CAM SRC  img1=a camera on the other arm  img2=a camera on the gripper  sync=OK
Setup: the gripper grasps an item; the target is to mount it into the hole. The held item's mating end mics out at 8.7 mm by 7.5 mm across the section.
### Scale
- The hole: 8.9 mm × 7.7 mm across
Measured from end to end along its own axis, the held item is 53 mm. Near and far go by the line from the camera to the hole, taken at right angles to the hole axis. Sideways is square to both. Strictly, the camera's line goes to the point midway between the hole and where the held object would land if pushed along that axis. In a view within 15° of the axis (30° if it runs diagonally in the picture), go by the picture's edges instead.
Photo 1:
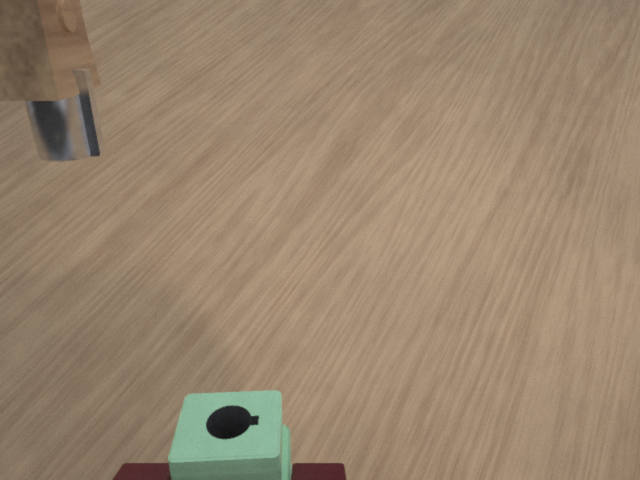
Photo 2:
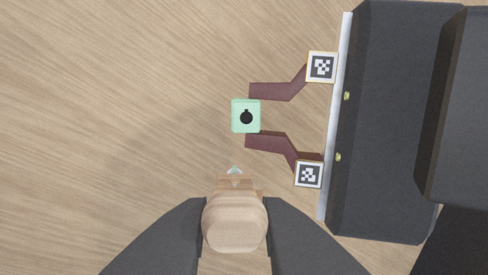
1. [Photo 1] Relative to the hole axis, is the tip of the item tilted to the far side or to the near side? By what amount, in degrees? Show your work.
If it were straight, the item would be seen about 77° from end-on
It's seen about 77° from end-on
Its tail end leans 77 - 77 = 0°
Answer: 0 degrees
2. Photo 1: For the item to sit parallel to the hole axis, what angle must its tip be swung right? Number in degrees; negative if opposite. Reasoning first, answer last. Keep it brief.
Tip at (67, 155)
10 mm back along its center line: (51, 81)
If it were straight, that would be at (51, 81)
The difference has a component of 0.0 px left
At about 8.38 px/mm, that's 0.0 / 8.38 = 0.0 mm
Its tail end leans asin(0.0 / 10) = 0° that way
Answer: 0
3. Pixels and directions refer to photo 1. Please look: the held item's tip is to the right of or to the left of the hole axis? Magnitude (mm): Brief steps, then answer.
Tip at (67, 155), hole at (229, 421)
Gap along the axis ≈ 45.0 mm
Pushed straight in, it lands at (119, 398)
Its miss has a component of 104.5 px left
Scale that way ≈ 6.06 px/mm
Offset = 104.5 / 6.06 = 17.2 mm
Answer: left, 17.2 mm
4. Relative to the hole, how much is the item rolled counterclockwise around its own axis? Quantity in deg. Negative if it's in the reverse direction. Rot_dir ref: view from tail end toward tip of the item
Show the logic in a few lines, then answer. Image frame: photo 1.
Across its tip, its midline runs from (35, 155) to (98, 154)
Matched to the hole, that would run from (35, 155) to (98, 154)
So it's rolled about 0°
Answer: 0
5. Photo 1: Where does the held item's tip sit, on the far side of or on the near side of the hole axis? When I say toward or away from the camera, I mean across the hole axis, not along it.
far side
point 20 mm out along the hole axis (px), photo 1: (219, 324)
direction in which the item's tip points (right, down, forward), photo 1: [-0.01, 0.91, 0.41]
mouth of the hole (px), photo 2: (246, 117)
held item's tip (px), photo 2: (234, 175)
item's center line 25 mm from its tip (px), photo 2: (234, 197)
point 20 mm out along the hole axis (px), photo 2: (247, 122)
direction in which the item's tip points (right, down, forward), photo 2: [-0.03, -0.18, 0.98]
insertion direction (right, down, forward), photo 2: [-0.03, -0.18, 0.98]
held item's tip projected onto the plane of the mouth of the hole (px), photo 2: (234, 152)
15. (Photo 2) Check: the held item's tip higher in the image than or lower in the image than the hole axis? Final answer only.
lower
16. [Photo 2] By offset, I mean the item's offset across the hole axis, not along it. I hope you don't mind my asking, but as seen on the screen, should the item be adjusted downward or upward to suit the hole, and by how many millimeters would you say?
Upward, 20.3 mm
